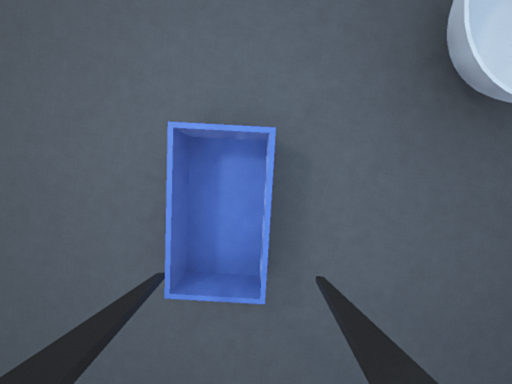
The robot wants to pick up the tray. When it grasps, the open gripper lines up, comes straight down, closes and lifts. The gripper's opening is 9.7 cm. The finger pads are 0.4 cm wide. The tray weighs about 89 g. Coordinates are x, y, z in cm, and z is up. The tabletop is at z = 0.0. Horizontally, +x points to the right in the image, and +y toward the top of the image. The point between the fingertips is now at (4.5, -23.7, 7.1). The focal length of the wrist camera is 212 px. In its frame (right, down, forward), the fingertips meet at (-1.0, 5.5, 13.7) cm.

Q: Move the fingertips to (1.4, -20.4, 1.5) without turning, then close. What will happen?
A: A finger hits the tray on the way in.

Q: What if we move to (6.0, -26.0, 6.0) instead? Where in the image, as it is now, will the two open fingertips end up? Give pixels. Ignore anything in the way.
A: (194, 298) and (331, 301)

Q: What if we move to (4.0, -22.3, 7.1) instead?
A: (156, 253) and (308, 256)

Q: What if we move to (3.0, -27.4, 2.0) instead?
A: (175, 287) and (282, 289)
